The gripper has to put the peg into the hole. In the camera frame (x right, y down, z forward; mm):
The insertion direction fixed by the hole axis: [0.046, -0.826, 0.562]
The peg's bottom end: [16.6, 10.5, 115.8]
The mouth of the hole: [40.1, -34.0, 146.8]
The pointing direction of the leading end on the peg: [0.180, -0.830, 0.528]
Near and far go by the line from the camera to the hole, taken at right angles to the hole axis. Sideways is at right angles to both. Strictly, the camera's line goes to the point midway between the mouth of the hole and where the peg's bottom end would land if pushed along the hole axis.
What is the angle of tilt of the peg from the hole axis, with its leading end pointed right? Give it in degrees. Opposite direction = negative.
8
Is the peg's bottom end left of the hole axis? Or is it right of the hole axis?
left
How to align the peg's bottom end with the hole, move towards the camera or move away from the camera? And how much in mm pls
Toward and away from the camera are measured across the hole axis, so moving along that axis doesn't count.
away, 5 mm
